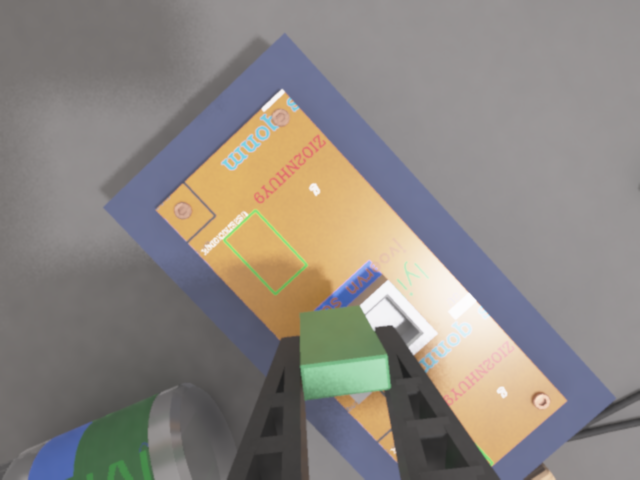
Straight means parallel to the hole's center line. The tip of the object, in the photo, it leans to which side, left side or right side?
left

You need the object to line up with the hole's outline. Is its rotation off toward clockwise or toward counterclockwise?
It's off toward clockwise.

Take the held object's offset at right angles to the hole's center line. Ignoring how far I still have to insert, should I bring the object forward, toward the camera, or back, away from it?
I should bring it back.

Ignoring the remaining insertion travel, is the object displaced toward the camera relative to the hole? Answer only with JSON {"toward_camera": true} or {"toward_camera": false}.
{"toward_camera": true}

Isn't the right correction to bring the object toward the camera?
No

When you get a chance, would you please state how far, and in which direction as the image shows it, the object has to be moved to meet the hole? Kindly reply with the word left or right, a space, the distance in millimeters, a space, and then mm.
right 9 mm
